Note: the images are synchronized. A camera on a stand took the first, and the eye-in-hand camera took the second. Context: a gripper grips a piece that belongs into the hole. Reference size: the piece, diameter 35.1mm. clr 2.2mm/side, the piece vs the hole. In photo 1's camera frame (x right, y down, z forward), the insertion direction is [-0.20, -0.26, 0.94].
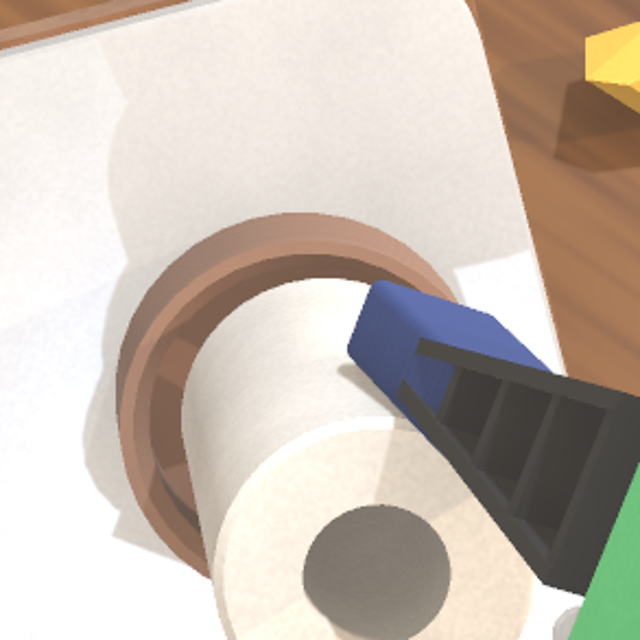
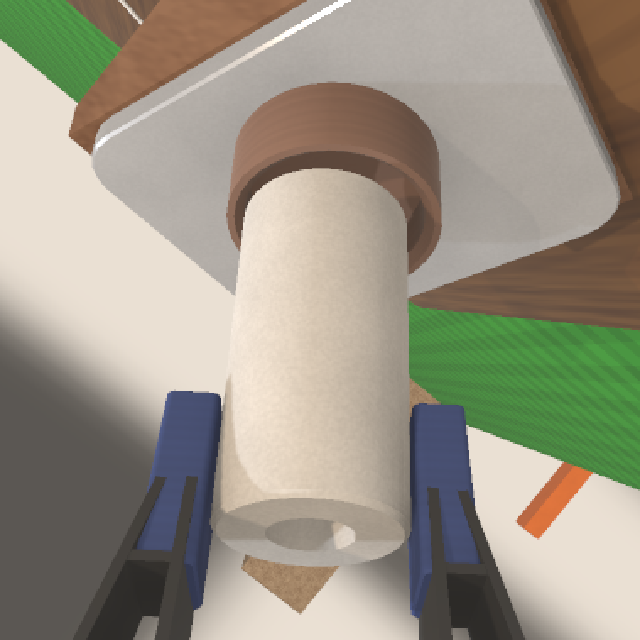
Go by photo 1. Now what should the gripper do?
Move the piece 1.7 mm left. Then push it straight in.
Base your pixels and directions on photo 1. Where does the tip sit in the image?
[324, 416]
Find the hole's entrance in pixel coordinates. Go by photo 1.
[310, 425]
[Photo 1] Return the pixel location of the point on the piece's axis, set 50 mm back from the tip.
[360, 526]
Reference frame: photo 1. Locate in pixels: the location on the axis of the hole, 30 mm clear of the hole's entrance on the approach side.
[329, 488]
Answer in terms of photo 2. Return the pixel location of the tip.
[325, 229]
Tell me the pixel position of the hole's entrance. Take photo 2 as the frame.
[334, 227]
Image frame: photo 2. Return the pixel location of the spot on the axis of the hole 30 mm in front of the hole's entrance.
[329, 342]
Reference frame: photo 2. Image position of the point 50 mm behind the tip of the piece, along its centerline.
[315, 435]
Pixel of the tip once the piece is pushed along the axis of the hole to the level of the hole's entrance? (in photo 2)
[325, 223]
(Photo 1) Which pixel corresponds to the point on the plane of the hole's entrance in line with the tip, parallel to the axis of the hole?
[323, 413]
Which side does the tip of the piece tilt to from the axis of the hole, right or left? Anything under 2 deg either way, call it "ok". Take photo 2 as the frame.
ok
